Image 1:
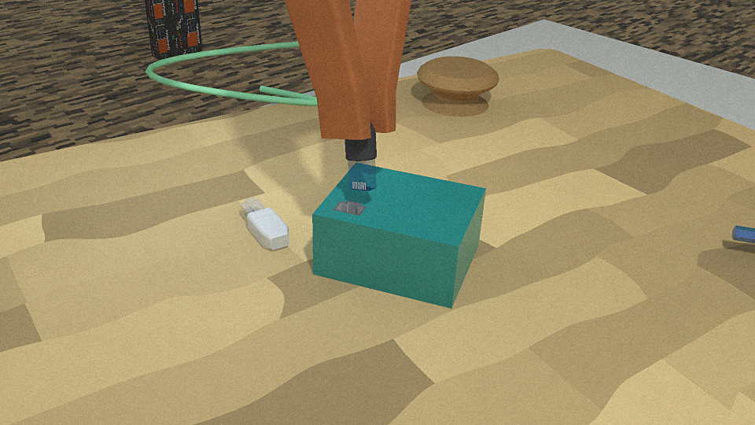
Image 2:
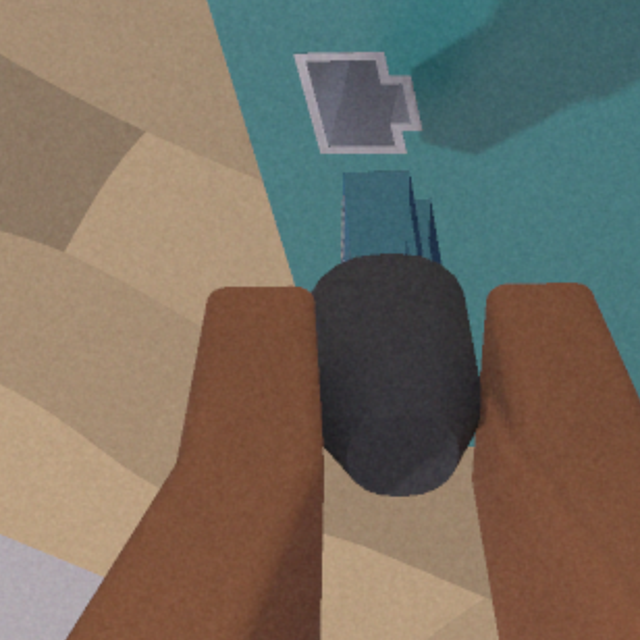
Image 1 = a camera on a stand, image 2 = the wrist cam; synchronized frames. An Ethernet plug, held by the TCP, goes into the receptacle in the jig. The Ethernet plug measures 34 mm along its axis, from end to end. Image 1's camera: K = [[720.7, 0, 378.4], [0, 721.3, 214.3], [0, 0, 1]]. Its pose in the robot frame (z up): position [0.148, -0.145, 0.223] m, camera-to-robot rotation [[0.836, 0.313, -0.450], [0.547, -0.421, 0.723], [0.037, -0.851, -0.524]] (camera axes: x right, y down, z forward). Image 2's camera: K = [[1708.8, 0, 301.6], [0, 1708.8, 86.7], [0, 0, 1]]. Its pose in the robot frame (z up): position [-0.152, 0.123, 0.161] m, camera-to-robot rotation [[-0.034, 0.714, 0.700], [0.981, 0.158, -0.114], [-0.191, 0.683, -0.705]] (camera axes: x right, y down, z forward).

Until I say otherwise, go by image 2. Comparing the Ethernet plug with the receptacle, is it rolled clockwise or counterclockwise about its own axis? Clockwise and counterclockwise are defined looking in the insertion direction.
clockwise
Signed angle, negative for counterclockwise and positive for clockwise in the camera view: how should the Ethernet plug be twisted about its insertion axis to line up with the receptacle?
-11°
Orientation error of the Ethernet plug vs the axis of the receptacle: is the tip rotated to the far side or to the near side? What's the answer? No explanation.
far side
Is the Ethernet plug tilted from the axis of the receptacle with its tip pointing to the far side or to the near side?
far side
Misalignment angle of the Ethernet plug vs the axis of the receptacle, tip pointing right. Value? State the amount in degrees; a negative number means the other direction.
-11
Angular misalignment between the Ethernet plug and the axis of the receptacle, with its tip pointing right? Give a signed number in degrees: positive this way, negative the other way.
-11
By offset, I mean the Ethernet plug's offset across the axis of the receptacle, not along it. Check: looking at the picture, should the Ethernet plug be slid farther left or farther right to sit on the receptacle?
Farther left
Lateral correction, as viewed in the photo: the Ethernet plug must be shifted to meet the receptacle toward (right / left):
Left
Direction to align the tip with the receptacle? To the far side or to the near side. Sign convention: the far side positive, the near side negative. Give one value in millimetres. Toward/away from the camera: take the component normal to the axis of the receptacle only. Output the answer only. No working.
-4.2
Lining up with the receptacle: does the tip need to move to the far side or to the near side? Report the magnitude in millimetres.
near side, 4.2 mm
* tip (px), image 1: (363, 188)
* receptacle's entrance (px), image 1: (349, 208)
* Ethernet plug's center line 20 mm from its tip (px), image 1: (360, 148)
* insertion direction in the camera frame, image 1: [-0.04, 0.85, 0.52]
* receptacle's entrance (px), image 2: (351, 104)
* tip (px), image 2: (374, 218)
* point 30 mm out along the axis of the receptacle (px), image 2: (294, 332)
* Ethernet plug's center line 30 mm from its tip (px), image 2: (398, 422)
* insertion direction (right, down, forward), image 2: [0.19, -0.68, 0.71]
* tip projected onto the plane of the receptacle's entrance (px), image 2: (391, 142)
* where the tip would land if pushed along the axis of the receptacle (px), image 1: (362, 207)
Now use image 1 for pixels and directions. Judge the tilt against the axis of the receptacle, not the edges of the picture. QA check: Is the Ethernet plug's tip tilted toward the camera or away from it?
The tip is tilted 18° toward the camera.
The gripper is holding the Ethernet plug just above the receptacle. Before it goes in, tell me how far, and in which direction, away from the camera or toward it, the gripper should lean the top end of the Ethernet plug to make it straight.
18 degrees, toward the camera
